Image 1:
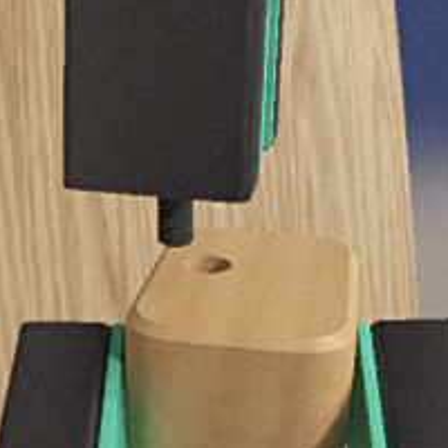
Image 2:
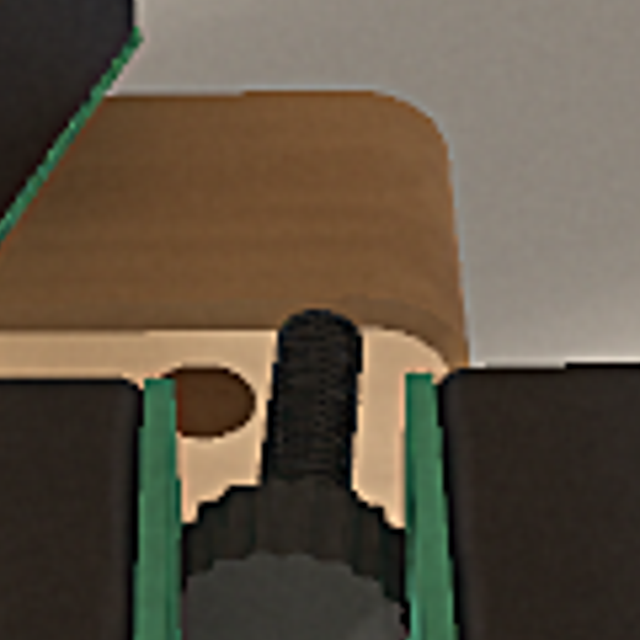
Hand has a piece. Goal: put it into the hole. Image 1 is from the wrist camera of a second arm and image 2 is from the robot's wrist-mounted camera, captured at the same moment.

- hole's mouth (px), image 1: (207, 264)
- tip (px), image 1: (175, 240)
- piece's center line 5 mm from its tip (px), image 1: (175, 205)
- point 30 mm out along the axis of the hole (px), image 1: (216, 24)
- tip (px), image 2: (320, 338)
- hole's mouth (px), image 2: (202, 402)
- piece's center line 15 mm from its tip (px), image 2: (297, 541)
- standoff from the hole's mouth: 0 mm
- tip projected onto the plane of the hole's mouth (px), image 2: (320, 334)
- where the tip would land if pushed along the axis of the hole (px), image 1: (175, 242)

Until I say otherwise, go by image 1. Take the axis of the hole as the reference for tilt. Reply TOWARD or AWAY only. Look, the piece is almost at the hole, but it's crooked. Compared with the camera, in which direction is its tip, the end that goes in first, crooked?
AWAY

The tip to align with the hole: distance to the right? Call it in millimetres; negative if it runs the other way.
+4

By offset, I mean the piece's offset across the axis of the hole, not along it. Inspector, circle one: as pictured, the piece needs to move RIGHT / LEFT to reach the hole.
Right

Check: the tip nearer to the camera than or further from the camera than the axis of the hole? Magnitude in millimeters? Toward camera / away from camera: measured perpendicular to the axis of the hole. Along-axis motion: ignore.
8 mm further

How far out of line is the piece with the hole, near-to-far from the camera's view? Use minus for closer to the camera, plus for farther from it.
+8 mm

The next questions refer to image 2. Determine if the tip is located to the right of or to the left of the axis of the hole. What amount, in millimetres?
7 mm right

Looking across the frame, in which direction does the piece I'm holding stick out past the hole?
To the right.

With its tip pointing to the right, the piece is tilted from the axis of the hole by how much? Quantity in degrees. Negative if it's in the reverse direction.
+6
